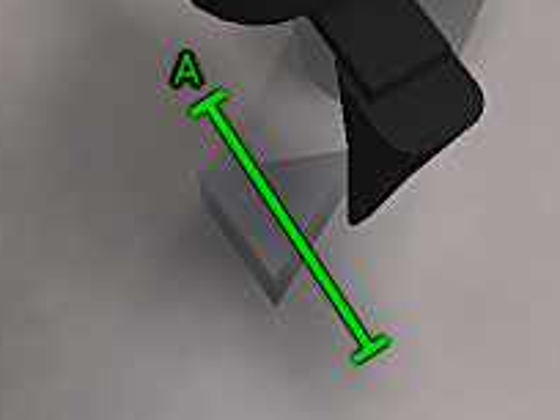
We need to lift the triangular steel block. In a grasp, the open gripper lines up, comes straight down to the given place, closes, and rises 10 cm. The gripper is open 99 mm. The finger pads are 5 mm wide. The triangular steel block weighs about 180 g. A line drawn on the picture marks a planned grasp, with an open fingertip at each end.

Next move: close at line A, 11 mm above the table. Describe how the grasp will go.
It's held firmly, and lifts cleanly.
